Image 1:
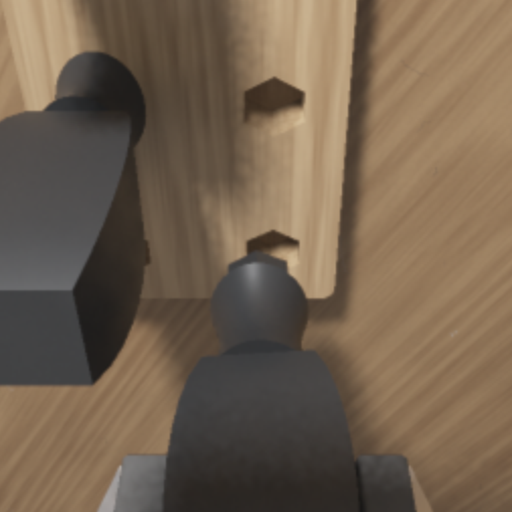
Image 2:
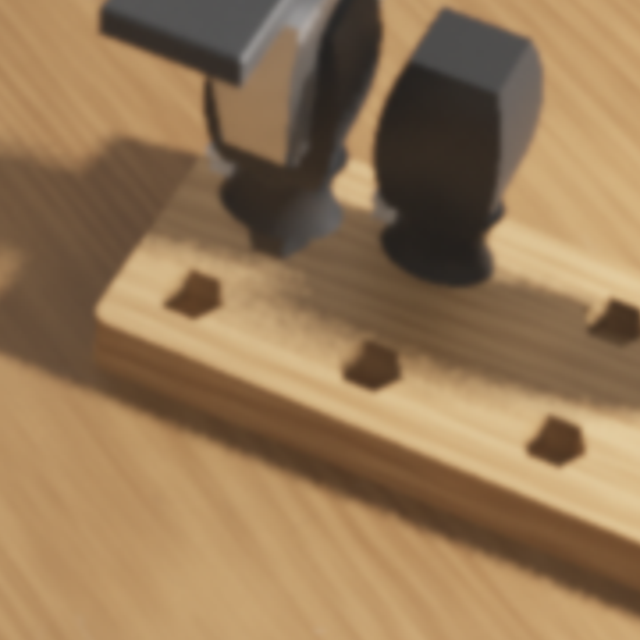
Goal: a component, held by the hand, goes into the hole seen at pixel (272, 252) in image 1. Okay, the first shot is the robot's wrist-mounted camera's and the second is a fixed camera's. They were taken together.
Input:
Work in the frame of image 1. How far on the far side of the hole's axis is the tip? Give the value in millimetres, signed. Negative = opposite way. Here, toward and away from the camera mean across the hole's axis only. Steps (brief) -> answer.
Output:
Image 1: tip at (258, 274), hole at (272, 252)
Image 2: tip at (277, 236), hole at (192, 294)
Let g be the gap along the axis, d the offset away from image 1's camera, and s the offset to the right in image 1
s ≈ -2.7 mm
In image 1 it looks 3.6 mm out along the axis: 0.68 g + 0.73 d + 0.01 s = 3.6
In image 2 it looks 13.6 mm across the axis (right is positive): -0.93 d - 0.38 s = 13.6
Solving: g = 19.8 mm, d = -13.5 mm
Answer: -13.5
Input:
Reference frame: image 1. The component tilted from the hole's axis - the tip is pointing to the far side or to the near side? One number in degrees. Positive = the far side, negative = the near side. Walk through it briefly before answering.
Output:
Tip at (258, 274)
30 mm back along its center line: (263, 434)
If it were straight, that would be at (256, 434)
The difference has a component of 0.2 px to the far side
At about 4.42 px/mm, that's 0.2 / 4.42 = 0.0 mm
Its back end leans asin(0.0 / 30) = 0° that way
Answer: 0
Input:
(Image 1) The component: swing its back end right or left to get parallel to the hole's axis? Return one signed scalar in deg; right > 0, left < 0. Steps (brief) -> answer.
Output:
Tip at (258, 274)
30 mm back along its center line: (263, 434)
If it were straight, that would be at (256, 434)
The difference has a component of 6.4 px right
At about 7.49 px/mm, that's 6.4 / 7.49 = 0.9 mm
Its back end leans asin(0.9 / 30) = 2° that way, so its tip points left
Answer: -2
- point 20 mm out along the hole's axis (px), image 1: (273, 329)
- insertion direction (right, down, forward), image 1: [0.00, -0.57, 0.82]
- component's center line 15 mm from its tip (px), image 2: (282, 178)
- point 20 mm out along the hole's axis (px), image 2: (198, 217)
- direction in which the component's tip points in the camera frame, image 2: [-0.09, 0.73, 0.68]
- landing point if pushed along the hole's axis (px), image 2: (268, 312)
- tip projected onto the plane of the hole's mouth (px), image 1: (259, 199)
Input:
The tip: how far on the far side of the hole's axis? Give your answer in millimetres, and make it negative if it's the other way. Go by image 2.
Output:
-2.4
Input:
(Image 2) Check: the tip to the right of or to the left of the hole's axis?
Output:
right
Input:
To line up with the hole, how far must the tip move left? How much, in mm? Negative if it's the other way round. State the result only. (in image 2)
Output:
13.7
